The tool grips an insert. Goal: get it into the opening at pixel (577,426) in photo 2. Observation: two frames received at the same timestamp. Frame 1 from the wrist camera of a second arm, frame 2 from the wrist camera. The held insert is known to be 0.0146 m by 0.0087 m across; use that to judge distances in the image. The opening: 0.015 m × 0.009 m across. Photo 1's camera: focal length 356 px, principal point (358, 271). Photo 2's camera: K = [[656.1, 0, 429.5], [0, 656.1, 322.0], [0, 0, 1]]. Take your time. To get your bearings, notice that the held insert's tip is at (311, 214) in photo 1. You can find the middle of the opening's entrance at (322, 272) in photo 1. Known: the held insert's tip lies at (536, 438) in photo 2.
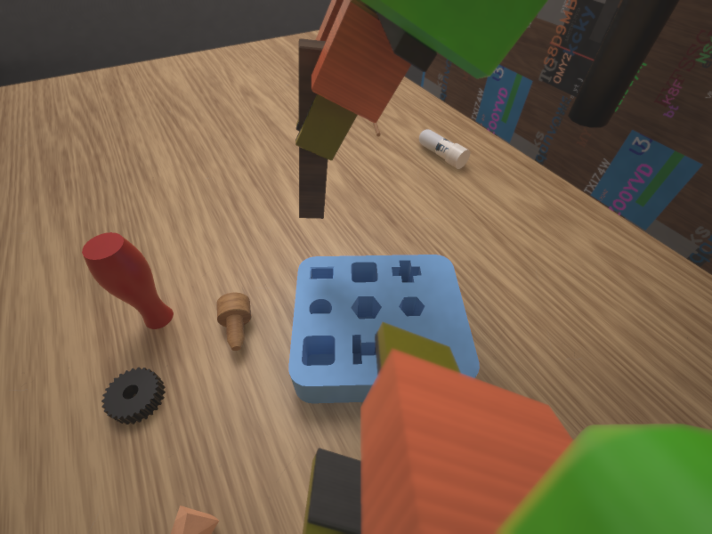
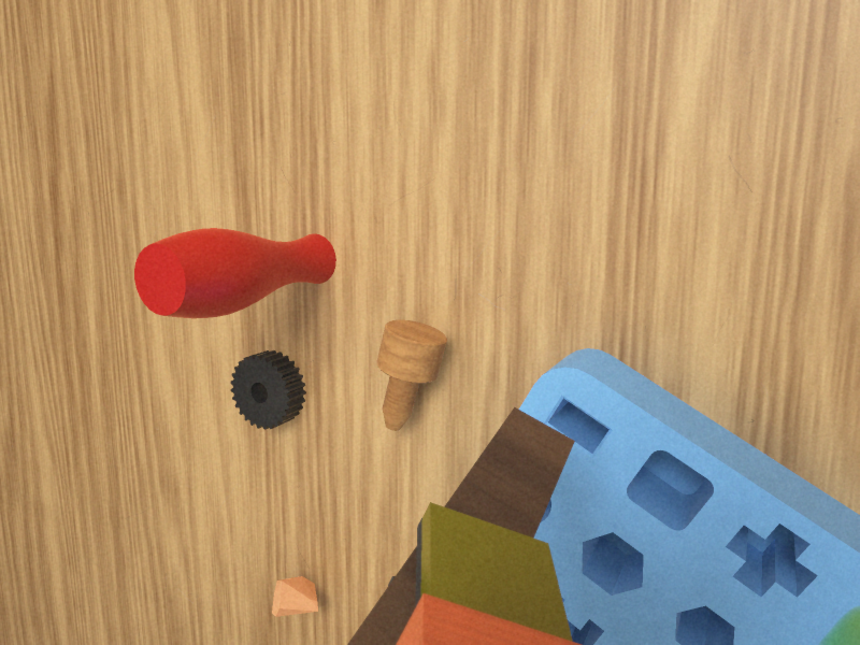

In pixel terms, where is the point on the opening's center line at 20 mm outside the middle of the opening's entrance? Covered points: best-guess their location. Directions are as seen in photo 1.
(319, 252)
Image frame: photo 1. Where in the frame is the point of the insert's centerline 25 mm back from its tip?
(312, 180)
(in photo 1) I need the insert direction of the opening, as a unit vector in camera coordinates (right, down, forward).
[-0.01, 0.64, 0.77]
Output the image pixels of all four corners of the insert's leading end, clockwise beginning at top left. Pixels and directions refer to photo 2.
(516, 409), (572, 440), (556, 467), (502, 436)
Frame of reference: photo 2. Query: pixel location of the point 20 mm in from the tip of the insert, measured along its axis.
(512, 480)
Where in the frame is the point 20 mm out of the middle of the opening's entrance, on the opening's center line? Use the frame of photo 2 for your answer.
(556, 450)
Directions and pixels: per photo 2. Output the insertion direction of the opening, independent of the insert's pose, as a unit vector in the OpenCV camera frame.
[0.46, -0.17, 0.87]
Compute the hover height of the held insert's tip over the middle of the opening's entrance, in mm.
43.1
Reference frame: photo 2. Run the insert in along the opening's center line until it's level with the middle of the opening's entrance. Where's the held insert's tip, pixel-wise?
(585, 388)
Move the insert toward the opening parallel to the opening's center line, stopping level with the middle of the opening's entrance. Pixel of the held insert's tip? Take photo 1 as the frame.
(316, 260)
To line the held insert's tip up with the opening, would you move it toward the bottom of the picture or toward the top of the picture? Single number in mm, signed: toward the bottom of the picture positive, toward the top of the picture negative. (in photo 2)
11.4
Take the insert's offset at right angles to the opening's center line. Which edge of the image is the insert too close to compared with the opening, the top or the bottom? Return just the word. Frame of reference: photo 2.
top
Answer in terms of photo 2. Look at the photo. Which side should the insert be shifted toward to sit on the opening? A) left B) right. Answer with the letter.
A
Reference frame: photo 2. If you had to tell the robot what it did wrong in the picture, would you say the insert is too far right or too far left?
I'd say it's too far right.
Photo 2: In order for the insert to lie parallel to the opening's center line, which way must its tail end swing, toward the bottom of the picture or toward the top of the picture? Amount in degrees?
5° up
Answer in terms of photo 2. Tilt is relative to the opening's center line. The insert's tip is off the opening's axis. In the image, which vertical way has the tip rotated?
Up
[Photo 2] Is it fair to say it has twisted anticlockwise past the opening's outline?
Yes
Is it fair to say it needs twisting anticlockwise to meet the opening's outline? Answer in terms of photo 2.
No
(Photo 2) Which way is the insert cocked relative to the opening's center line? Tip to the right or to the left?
left
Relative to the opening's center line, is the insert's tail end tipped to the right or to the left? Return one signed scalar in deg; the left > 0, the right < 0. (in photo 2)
-5
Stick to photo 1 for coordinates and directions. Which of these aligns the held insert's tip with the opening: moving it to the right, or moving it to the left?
right
